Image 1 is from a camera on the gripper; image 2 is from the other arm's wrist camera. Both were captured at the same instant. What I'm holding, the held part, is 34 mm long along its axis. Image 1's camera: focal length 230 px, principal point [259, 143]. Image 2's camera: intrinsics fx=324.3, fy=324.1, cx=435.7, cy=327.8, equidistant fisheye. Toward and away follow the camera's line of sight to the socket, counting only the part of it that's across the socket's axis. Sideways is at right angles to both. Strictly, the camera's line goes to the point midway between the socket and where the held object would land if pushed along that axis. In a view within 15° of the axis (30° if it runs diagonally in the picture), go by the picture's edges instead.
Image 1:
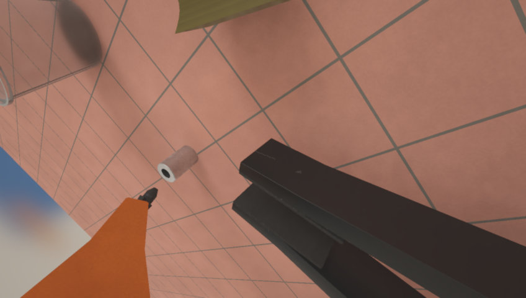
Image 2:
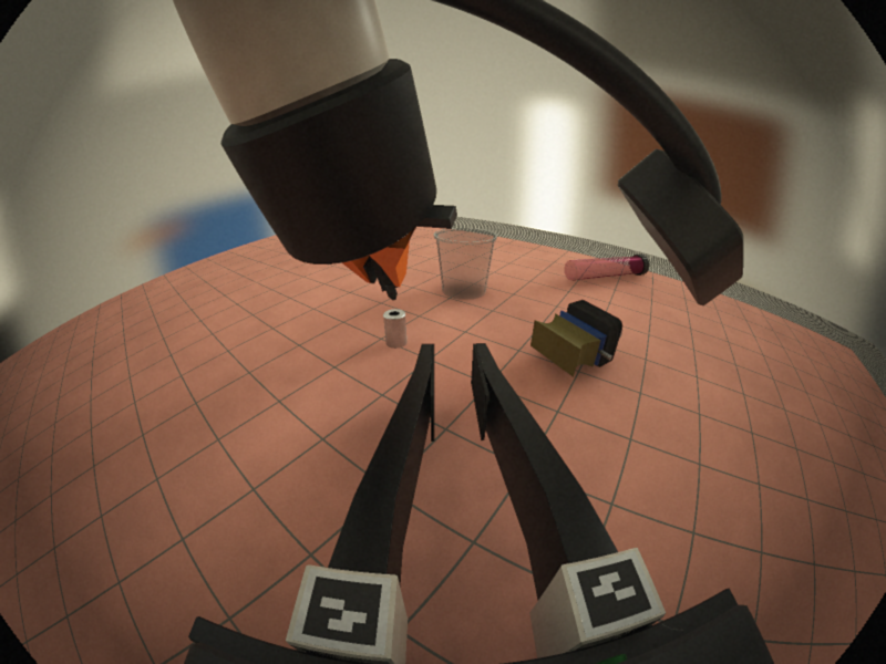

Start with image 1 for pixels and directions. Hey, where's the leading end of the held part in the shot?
[155, 188]
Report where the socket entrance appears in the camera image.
[165, 173]
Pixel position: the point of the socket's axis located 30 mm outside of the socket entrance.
[118, 210]
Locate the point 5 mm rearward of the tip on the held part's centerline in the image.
[149, 196]
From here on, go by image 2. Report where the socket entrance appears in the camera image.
[394, 313]
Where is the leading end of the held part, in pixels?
[394, 299]
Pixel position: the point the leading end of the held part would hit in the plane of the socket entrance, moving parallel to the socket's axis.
[395, 317]
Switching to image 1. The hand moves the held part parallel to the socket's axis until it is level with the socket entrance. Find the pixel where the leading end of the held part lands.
[172, 175]
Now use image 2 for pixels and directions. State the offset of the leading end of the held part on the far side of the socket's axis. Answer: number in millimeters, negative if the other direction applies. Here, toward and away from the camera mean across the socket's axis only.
-4.9
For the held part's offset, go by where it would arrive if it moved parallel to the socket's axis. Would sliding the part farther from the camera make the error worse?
No
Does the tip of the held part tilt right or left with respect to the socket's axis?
Right
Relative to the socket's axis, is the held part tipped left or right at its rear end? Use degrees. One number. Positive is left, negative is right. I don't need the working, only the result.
14
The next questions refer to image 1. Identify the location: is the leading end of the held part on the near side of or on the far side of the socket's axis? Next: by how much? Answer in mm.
Near side, 3.8 mm
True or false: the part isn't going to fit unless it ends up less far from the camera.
False
